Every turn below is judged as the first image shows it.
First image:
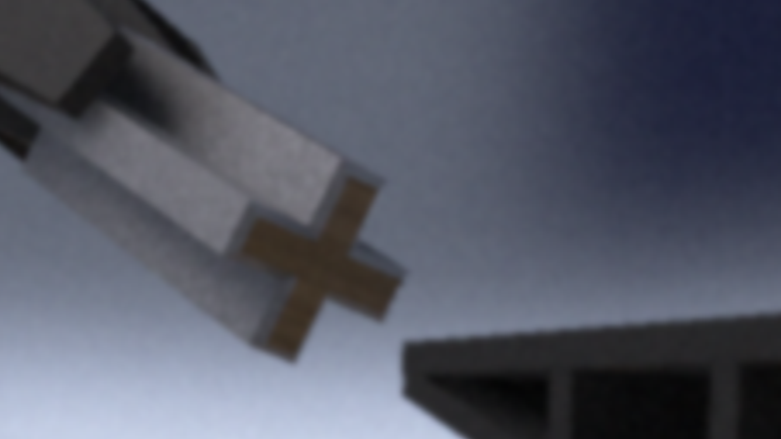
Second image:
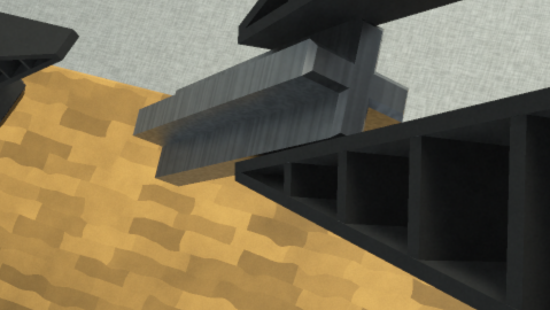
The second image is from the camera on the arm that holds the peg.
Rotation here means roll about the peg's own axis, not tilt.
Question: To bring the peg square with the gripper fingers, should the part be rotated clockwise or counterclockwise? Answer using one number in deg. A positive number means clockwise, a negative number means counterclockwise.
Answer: 14

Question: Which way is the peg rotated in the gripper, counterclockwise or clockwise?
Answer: counterclockwise
